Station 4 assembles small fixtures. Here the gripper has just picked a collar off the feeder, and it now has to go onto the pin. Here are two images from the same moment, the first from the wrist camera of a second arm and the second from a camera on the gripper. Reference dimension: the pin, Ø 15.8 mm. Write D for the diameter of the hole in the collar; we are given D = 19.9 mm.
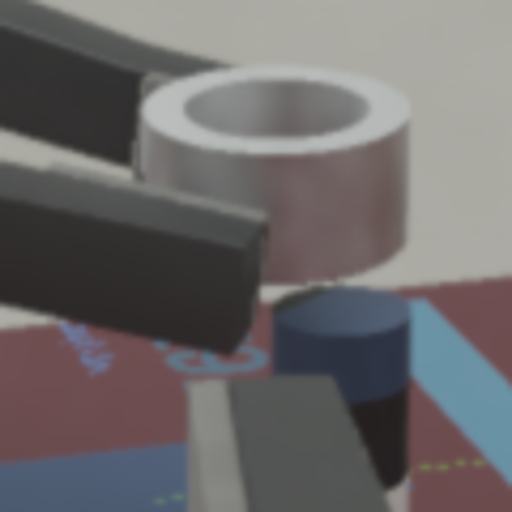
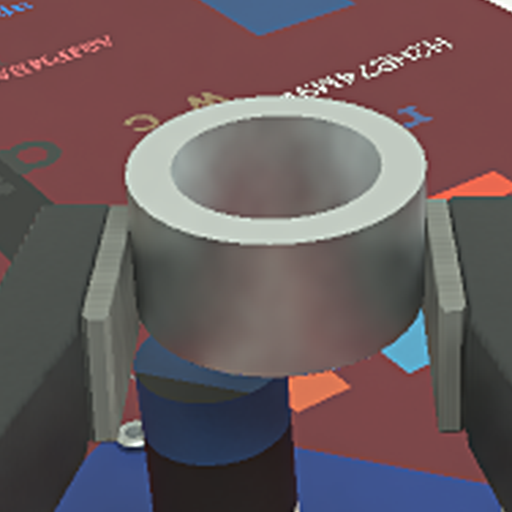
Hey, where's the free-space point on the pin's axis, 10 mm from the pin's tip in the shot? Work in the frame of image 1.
(342, 224)
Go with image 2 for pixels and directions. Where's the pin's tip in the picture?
(210, 356)
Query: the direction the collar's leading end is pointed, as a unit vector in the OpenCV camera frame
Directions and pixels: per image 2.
[-0.01, 0.87, 0.49]
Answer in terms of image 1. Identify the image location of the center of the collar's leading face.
(276, 236)
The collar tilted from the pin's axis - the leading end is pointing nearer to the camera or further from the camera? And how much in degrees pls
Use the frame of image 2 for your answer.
0°
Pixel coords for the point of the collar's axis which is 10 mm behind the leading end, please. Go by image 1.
(276, 149)
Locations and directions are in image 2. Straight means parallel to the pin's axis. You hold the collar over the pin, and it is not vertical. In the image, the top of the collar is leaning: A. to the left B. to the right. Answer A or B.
B
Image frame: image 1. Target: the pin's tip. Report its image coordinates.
(341, 309)
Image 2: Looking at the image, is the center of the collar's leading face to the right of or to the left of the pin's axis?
right
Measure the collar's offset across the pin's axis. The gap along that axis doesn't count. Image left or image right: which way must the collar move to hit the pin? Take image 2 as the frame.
Image left
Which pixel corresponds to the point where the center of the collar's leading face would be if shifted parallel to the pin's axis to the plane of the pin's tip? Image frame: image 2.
(288, 381)
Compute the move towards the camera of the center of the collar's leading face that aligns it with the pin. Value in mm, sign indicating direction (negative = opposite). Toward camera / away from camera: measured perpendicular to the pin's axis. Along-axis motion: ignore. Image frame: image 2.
-5.7
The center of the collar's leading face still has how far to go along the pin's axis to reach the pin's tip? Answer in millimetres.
10.7 mm
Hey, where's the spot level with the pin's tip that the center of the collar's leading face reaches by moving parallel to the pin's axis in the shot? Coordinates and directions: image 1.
(276, 329)
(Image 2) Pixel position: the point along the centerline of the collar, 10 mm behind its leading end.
(278, 206)
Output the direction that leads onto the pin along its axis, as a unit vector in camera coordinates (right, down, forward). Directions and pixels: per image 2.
[0.02, 0.87, 0.50]
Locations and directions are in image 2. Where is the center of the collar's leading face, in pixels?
(281, 293)
